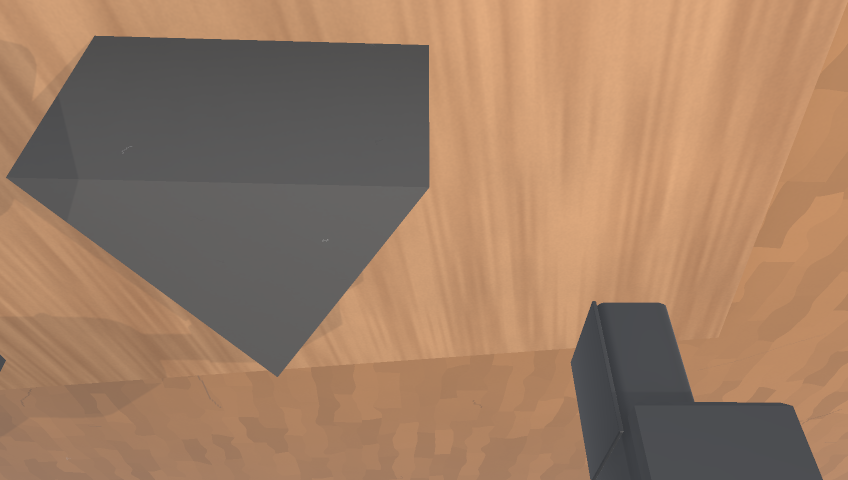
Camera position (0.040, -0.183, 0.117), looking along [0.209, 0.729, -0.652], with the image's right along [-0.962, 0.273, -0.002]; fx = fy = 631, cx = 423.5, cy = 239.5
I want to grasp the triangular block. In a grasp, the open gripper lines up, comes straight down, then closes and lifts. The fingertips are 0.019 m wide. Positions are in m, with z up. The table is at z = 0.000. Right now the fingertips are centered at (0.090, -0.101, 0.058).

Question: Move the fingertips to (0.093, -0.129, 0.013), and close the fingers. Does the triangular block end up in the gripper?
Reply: Yes

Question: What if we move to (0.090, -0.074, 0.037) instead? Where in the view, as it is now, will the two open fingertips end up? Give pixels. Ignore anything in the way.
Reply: (116, 312) and (576, 313)
